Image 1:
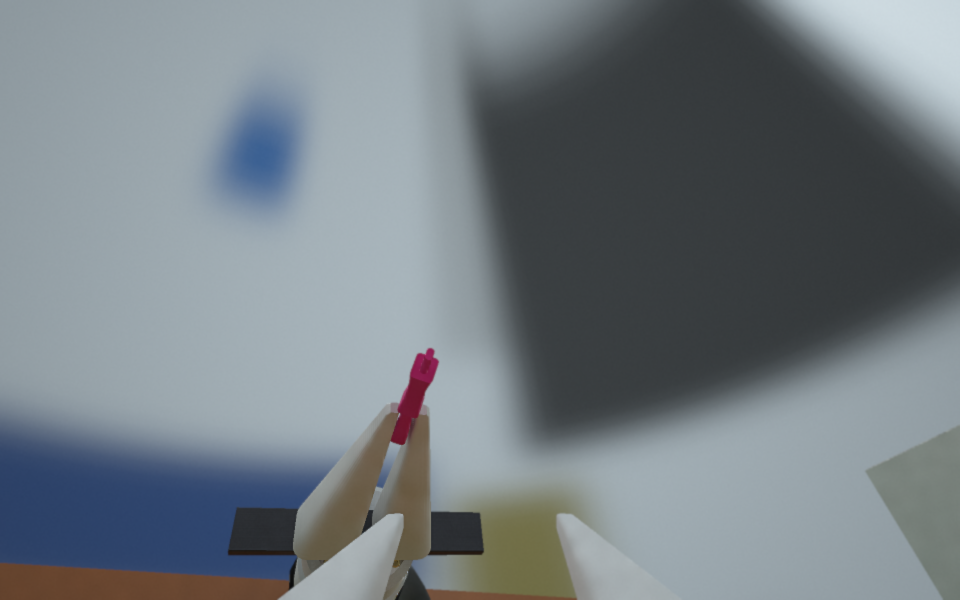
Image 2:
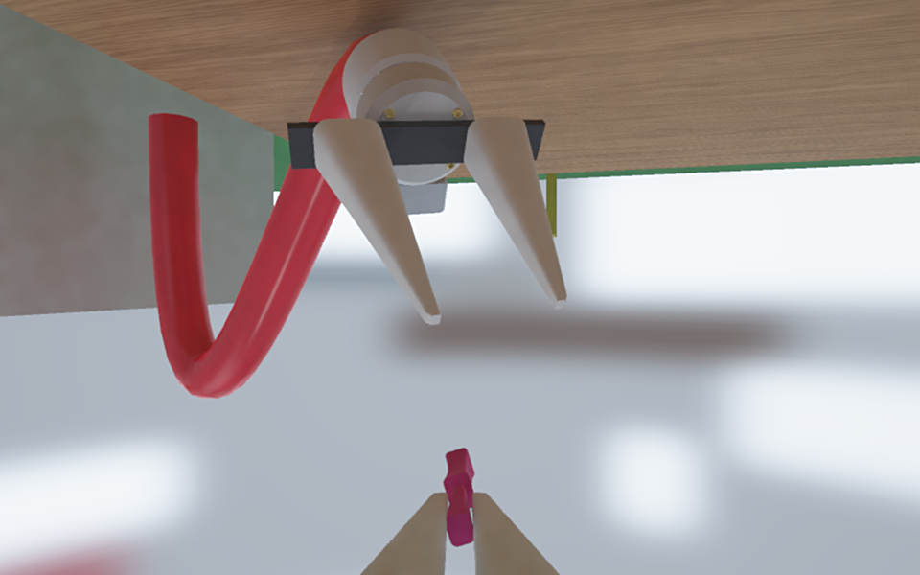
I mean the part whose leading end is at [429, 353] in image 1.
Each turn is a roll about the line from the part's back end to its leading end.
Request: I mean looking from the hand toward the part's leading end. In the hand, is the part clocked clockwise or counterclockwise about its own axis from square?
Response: Counterclockwise
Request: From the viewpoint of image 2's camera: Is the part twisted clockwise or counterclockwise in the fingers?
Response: Counterclockwise
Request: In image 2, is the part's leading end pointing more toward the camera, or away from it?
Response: Away
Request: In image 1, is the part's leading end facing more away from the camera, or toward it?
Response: Toward
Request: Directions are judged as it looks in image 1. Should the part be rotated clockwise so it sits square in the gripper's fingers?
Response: No
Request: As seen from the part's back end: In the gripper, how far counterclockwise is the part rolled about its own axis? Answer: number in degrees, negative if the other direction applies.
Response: +17
